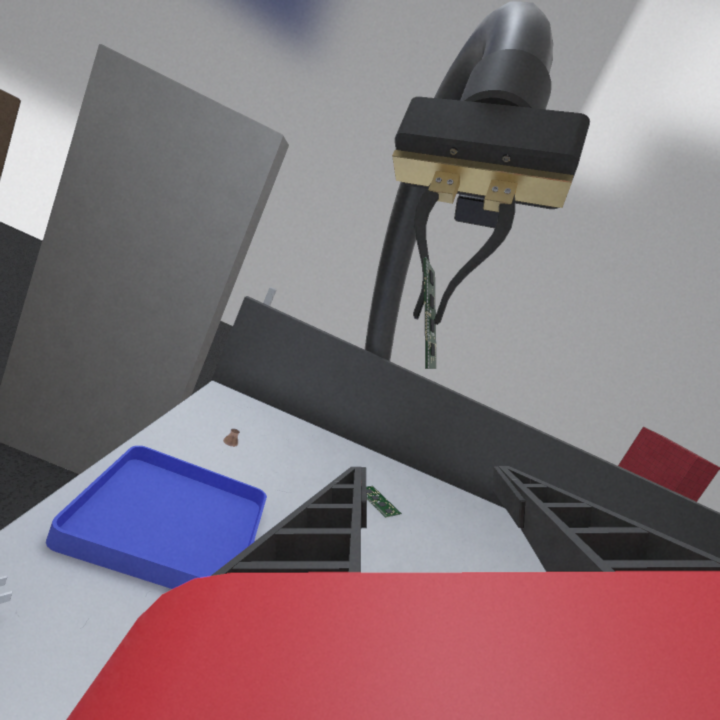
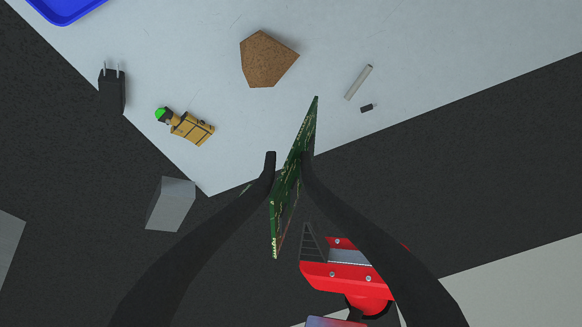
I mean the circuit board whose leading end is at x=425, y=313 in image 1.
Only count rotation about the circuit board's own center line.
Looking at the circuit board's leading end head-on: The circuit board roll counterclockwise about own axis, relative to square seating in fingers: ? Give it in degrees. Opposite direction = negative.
17
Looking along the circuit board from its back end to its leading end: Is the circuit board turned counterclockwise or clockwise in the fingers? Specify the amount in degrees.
Clockwise, 17°
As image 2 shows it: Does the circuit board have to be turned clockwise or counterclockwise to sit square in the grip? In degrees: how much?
Counterclockwise, 17°
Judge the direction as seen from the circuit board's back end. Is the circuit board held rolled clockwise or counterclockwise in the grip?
Clockwise
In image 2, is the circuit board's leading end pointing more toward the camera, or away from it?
Away
